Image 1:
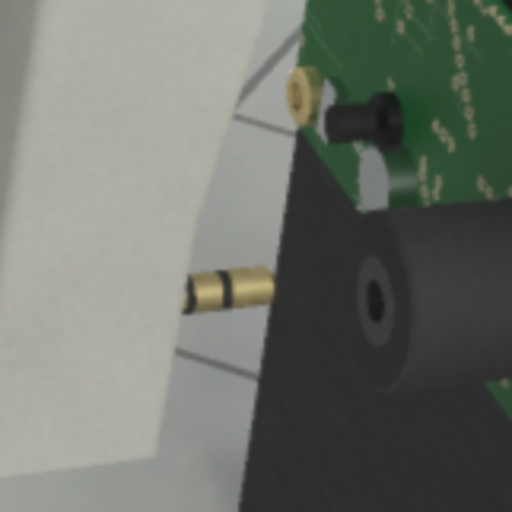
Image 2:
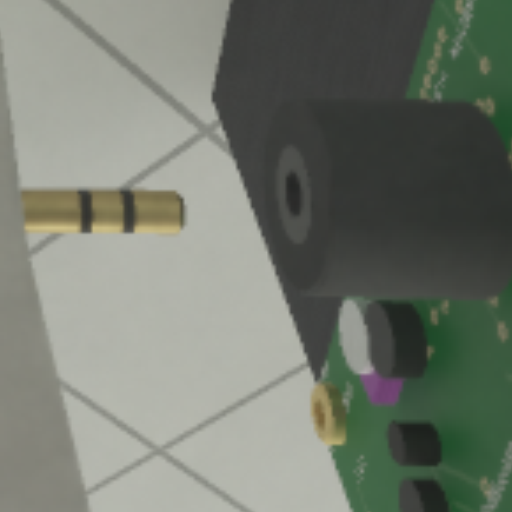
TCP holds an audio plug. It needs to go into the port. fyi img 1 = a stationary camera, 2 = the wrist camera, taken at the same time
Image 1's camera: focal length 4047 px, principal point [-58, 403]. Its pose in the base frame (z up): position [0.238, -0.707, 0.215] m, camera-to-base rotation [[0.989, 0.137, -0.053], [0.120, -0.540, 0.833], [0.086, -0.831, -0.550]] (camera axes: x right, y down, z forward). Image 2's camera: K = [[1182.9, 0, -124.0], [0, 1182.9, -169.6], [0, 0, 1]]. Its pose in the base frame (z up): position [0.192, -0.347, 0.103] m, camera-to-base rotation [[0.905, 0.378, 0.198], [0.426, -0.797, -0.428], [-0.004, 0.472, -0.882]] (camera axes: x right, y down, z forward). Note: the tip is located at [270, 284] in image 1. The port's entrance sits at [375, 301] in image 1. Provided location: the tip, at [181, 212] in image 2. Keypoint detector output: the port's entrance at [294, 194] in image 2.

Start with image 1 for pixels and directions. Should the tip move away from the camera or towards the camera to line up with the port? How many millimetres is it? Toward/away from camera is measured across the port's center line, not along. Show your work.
Image 1: tip at [270, 284], port at [375, 301]
Image 2: tip at [181, 212], port at [294, 194]
Let g be the gap along the axis, d the offset away from image 1's camera, and s the offset downward in image 1
s ≈ -2.3 mm
In image 1 it looks 8.9 mm out along the axis: 0.92 g + 0.39 d = 8.9
In image 2 it looks 1.6 mm across the axis (down is positive): -0.98 d - 0.19 s = 1.6
Solving: g = 10.2 mm, d = -1.2 mm
So: 1.2 mm away
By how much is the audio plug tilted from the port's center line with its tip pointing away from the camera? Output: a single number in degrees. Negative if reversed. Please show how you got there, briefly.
If it were straight, the audio plug would be seen about 68° from end-on
It's seen about 68° from end-on
Its rear end leans 68 - 68 = 0°
So: 0
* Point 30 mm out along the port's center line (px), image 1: [54, 331]
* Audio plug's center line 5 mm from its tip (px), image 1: [217, 290]
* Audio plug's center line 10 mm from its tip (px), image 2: [61, 210]
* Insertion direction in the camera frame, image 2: [1.00, 0.02, 0.01]
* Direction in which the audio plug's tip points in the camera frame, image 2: [1.00, 0.01, -0.02]
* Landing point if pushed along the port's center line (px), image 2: [304, 214]
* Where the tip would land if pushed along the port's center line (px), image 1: [378, 274]
